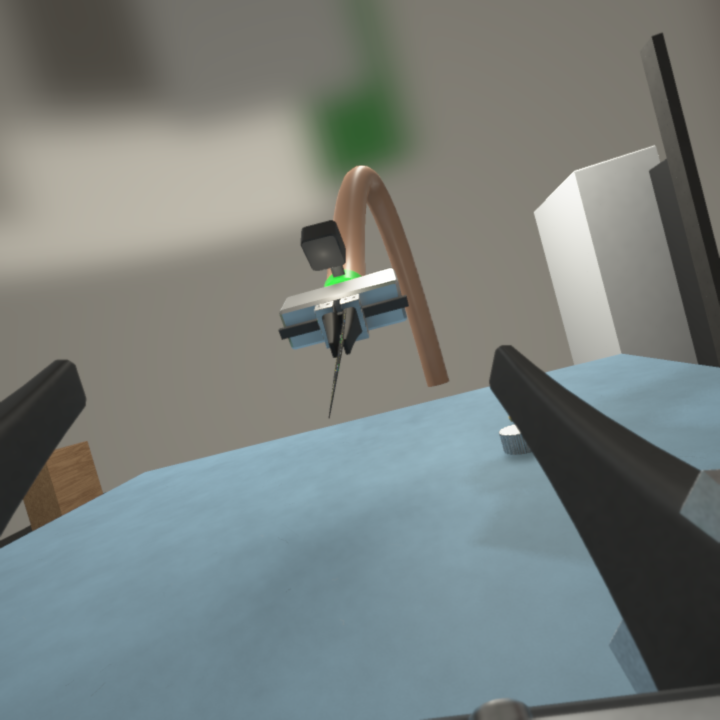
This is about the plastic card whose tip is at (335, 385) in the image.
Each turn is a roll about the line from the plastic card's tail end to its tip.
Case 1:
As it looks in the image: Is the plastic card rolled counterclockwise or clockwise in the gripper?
clockwise

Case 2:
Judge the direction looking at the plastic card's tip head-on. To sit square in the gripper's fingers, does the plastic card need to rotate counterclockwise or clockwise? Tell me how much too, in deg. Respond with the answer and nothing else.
counterclockwise, 26.1°

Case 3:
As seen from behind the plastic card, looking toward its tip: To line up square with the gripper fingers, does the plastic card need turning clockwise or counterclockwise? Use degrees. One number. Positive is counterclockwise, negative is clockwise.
-26.1

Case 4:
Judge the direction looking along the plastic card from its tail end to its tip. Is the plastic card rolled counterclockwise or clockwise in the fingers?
counterclockwise
